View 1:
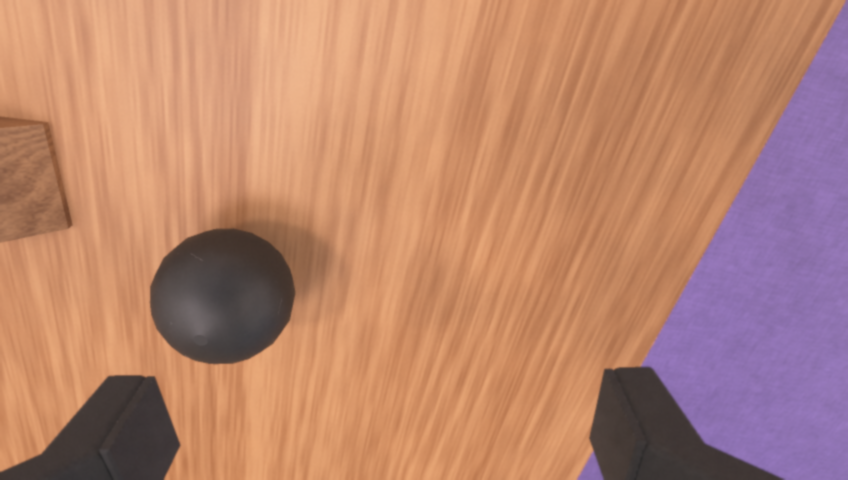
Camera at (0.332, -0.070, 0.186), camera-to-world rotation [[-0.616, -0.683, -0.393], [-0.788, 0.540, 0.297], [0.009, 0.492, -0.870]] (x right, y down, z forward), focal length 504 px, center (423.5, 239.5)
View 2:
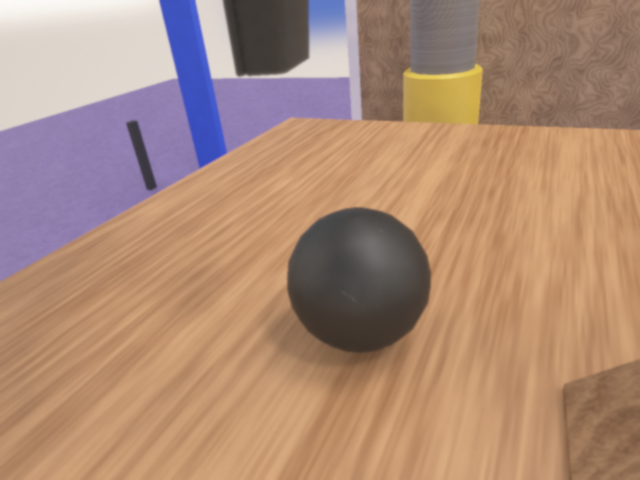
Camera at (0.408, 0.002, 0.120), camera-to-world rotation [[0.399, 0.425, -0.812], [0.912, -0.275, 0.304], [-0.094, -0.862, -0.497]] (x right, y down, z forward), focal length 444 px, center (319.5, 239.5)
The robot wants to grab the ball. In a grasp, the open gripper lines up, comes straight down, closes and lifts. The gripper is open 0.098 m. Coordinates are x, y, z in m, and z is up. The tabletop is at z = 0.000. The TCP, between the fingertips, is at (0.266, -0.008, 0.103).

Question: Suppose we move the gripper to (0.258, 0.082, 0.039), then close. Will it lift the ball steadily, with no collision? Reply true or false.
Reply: false
